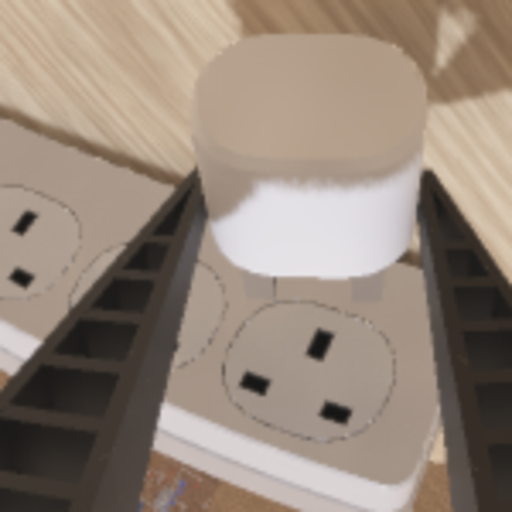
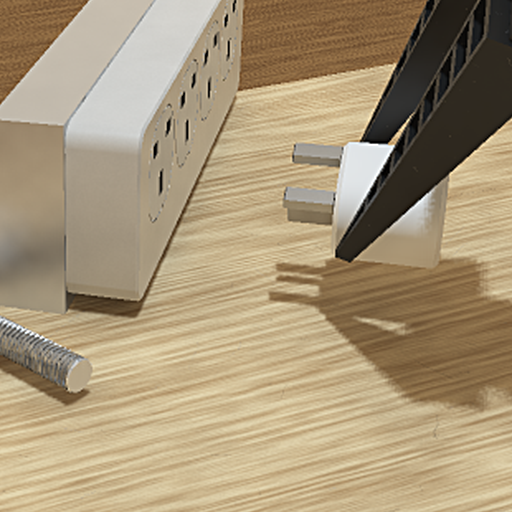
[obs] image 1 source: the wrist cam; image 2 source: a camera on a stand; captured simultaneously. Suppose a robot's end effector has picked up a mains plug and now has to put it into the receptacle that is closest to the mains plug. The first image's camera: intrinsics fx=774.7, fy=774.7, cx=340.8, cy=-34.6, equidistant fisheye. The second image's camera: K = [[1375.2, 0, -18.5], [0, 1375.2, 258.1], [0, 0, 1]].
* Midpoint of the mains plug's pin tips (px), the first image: [315, 256]
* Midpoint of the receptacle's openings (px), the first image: [309, 367]
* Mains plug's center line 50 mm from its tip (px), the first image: [309, 99]
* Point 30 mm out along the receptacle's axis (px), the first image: [305, 315]
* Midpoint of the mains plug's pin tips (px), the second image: [288, 194]
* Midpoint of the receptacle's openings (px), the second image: [161, 162]
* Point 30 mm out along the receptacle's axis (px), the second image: [246, 170]
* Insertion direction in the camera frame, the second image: [-0.95, -0.12, 0.30]
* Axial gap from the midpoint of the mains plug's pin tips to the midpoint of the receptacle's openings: 44.9 mm
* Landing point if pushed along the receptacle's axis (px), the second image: [161, 181]
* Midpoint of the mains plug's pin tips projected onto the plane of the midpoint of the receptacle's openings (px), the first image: [319, 344]
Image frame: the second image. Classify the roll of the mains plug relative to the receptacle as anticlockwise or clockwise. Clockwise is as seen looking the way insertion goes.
Anticlockwise
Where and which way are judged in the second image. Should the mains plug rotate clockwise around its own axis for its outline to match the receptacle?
Yes
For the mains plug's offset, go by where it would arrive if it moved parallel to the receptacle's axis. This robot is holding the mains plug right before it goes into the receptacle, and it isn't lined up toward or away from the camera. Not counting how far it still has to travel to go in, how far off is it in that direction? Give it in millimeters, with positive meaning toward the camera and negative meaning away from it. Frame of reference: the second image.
-3.3 mm
